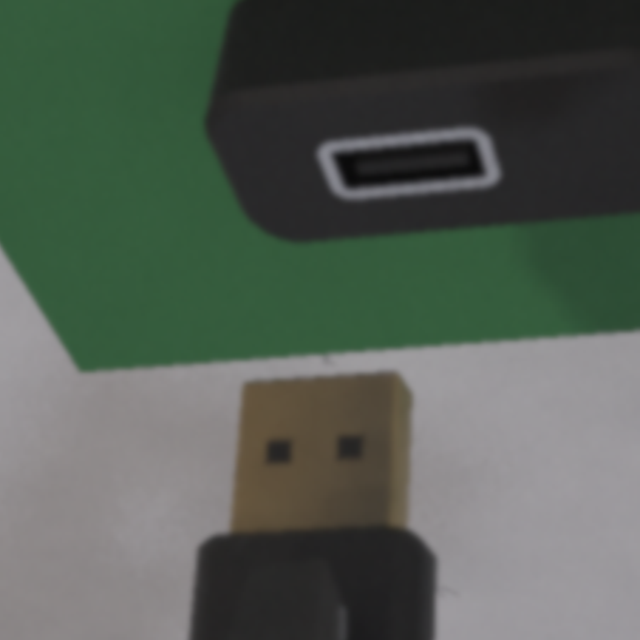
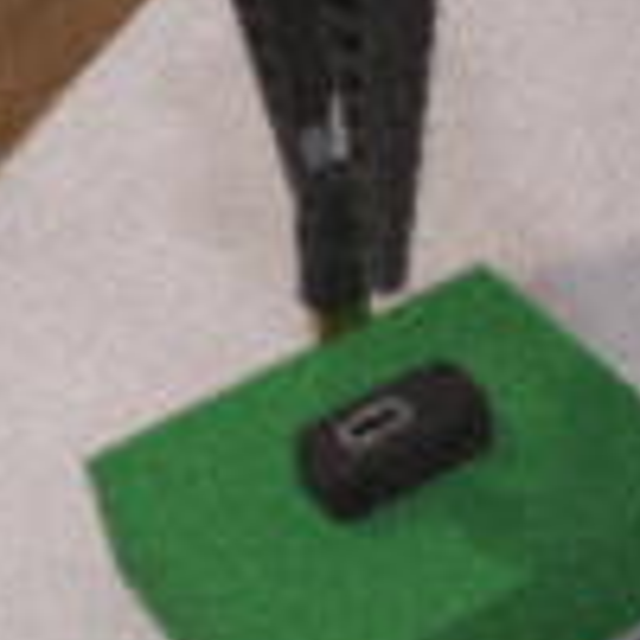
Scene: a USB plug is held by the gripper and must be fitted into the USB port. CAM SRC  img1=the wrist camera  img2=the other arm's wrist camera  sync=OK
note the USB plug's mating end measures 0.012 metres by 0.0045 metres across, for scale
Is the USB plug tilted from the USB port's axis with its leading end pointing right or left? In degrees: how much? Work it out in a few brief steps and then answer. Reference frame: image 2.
Leading end at (339, 328)
30 mm back along its center line: (341, 224)
If it were straight, that would be at (322, 204)
The difference has a component of 16.8 px right
At about 5.54 px/mm, that's 16.8 / 5.54 = 3.0 mm
Its back end leans asin(3.0 / 30) = 6° that way, so its leading end points left
=> left, 6 deg
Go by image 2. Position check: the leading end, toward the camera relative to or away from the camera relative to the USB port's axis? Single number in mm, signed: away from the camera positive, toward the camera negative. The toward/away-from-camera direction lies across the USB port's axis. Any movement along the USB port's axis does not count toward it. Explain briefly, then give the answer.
Image 2: leading end at (339, 328), USB port at (374, 422)
Image 1: leading end at (328, 386), USB port at (409, 163)
Let g be the gap along the axis, d the offset away from image 2's camera, and s the offset to the right in image 2
s ≈ -4.4 mm
In image 2 it looks 19.0 mm out along the axis: 0.73 g + 0.69 d + 0.01 s = 19.0
In image 1 it looks 16.9 mm out along the axis: 0.75 g - 0.65 d + 0.11 s = 16.9
Solving: g = 24.6 mm, d = 1.6 mm
=> 1.6
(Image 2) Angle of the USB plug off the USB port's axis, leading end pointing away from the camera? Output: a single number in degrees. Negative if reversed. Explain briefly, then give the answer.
If it were straight, the USB plug would be seen about 50° from end-on
It's seen about 39° from end-on
Its back end leans 50 - 39 = 11° toward the camera, so its leading end points away from the camera
=> 11
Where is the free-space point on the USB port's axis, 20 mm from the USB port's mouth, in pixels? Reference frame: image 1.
(385, 360)
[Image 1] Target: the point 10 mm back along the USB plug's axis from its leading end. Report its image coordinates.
(319, 518)
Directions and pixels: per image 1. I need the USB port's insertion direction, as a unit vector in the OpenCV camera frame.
[0.07, -0.74, 0.67]
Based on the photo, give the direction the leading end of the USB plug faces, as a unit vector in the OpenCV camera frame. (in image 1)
[0.03, -0.87, 0.49]
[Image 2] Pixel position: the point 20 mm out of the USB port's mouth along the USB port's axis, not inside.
(365, 349)
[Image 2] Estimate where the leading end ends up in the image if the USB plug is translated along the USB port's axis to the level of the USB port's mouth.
(352, 419)
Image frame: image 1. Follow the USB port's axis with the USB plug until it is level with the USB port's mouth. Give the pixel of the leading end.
(363, 138)
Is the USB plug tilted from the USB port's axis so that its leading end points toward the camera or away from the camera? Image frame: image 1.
toward
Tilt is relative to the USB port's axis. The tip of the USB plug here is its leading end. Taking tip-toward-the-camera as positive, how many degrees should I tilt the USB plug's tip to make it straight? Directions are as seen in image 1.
-12 degrees
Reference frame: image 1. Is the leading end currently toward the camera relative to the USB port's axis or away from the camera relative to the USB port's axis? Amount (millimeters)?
toward, 2.4 mm
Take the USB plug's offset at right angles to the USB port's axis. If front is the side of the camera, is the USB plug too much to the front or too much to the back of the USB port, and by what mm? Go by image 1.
Too much to the front, 2.4 mm.
